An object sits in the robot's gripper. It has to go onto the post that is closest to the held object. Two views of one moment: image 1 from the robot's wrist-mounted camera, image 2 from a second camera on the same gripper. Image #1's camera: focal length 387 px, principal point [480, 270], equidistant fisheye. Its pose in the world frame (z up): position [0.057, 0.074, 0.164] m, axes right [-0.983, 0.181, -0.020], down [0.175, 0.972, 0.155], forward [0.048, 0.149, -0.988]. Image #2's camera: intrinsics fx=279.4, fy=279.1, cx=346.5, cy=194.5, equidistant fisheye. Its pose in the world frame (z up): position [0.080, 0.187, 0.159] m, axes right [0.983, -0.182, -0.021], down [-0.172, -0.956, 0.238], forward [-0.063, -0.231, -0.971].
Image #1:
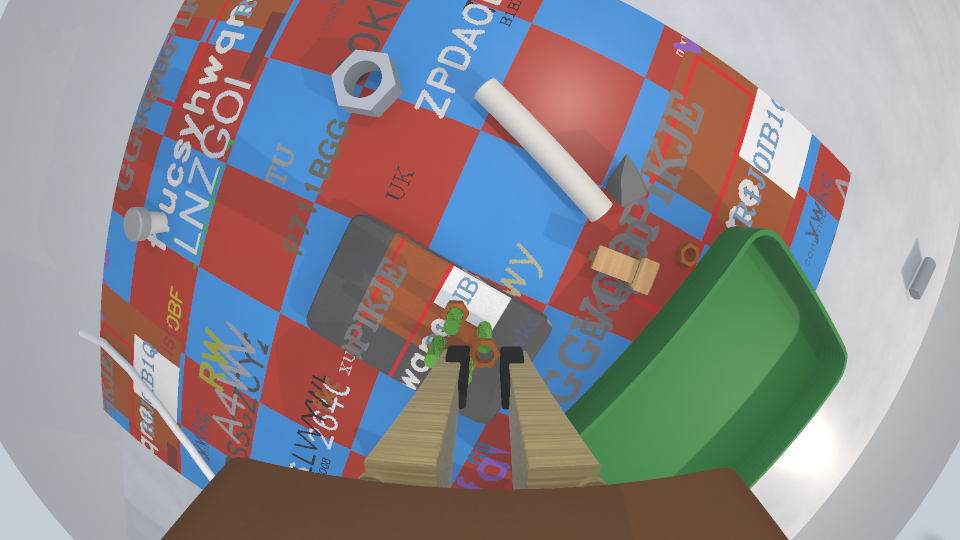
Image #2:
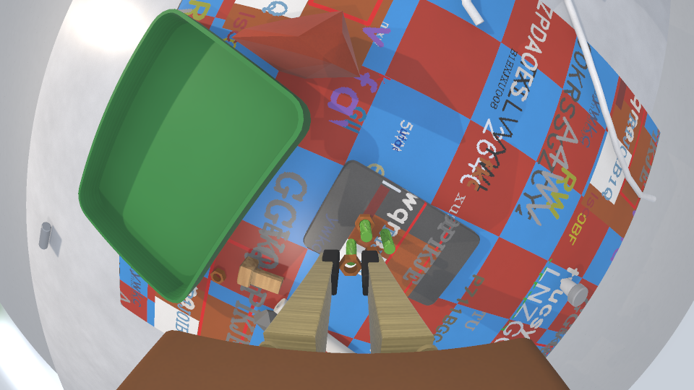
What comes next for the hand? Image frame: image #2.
Swing the object's tail end 4° to the left and 6° nearer to the camera, pivoting on its leading end. Shift the object 0.5 mm to the right and 0.7 mm further from the camera. Then push it straight on.
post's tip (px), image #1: [484, 346]
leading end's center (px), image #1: [485, 350]
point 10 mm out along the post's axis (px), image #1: [483, 356]
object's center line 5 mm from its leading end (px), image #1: [484, 354]
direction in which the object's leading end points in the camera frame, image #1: [0.08, -0.06, 1.00]
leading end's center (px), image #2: [350, 262]
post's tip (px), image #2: [351, 260]
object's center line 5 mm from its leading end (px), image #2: [350, 267]
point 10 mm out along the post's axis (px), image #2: [350, 270]
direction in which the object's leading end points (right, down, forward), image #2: [-0.04, -0.33, 0.94]
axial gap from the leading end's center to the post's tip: 2.8 mm
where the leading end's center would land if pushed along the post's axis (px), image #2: [350, 259]
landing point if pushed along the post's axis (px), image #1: [485, 347]
